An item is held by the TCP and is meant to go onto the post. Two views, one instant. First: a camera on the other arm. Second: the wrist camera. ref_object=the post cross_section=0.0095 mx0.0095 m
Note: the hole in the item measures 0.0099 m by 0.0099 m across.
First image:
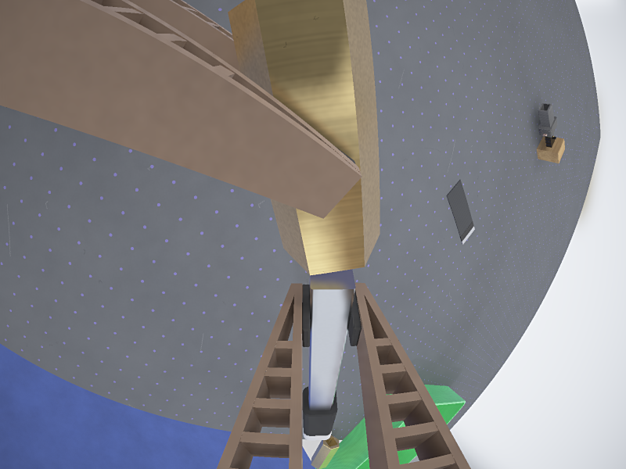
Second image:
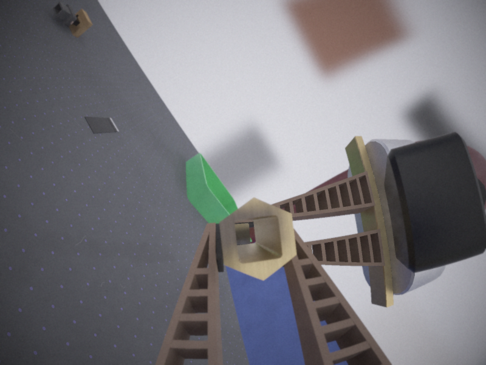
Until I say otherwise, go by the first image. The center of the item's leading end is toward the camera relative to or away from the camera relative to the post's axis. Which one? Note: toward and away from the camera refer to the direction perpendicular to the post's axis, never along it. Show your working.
Leading end at (332, 242), post at (331, 273)
Gap along the axis ≈ 9.6 mm
Pushed straight on, it lands at (329, 277)
Its miss has a component of 4.1 px toward the camera
Scale that way ≈ 3.17 px/mm
Offset = 4.1 / 3.17 = 1.3 mm
Final answer: Toward

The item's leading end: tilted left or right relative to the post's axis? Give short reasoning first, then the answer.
Leading end at (332, 242)
30 mm back along its center line: (309, 82)
If it were straight, that would be at (341, 80)
The difference has a component of 30.9 px left
At about 6.85 px/mm, that's 30.9 / 6.85 = 4.5 mm
Its tail end leans asin(4.5 / 30) = 9° that way, so its leading end points right
Final answer: Right

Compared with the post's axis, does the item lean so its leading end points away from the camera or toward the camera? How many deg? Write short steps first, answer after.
If it were straight, the item would be seen about 53° from end-on
It's seen about 50° from end-on
Its tail end leans 53 - 50 = 3° toward the camera, so its leading end points away from the camera
Final answer: Away, 3°

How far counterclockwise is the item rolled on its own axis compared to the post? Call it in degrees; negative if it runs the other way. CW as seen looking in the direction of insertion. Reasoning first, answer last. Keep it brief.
Across its leading end, its midline runs from (286, 249) to (376, 235)
Matched to the post, that would run from (287, 247) to (377, 236)
So it's rolled about 2° counterclockwise
Final answer: 2
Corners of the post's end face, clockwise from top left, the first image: (309, 259), (350, 259), (356, 289), (310, 289)
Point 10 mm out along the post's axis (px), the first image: (334, 236)
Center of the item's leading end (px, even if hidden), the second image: (242, 232)
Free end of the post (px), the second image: (239, 234)
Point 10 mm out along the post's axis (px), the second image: (239, 231)
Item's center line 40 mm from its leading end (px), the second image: (257, 238)
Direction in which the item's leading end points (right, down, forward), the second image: [-0.08, 0.19, 0.98]
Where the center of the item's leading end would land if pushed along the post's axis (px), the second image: (242, 235)

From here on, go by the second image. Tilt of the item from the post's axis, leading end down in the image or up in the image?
Up

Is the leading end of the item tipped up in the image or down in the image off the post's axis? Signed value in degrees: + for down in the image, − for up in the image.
-9

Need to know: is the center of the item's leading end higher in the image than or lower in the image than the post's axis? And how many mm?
Lower, 0.5 mm
